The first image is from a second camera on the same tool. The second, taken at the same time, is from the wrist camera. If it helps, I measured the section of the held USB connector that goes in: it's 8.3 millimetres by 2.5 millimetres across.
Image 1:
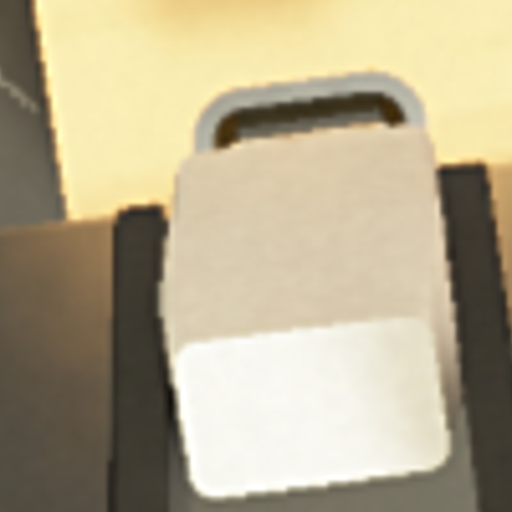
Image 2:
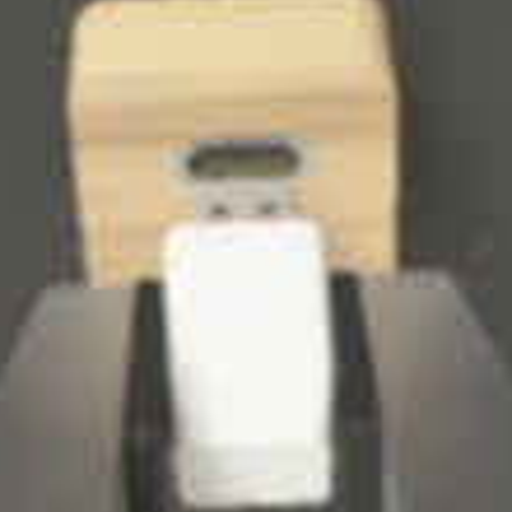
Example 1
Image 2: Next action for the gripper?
It's lined up and straight, so slide it straight in.
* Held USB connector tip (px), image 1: (313, 157)
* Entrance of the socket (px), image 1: (310, 133)
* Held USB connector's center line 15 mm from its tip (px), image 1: (312, 279)
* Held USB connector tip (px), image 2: (242, 193)
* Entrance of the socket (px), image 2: (243, 162)
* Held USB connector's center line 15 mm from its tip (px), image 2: (248, 333)
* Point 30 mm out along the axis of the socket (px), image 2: (256, 455)
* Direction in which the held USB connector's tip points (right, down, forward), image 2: [0.00, -0.60, 0.80]
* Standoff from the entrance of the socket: 3.5 mm
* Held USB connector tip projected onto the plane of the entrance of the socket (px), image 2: (241, 163)
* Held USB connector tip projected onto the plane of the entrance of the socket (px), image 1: (313, 132)
